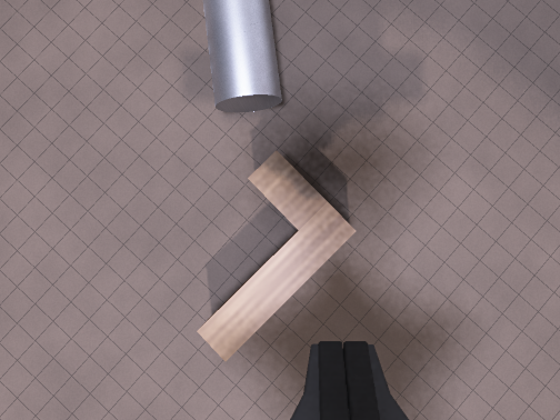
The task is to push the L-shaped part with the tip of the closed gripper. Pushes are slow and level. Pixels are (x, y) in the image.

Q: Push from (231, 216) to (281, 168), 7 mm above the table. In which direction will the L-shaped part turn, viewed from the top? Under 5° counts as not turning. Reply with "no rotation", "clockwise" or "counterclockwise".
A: clockwise
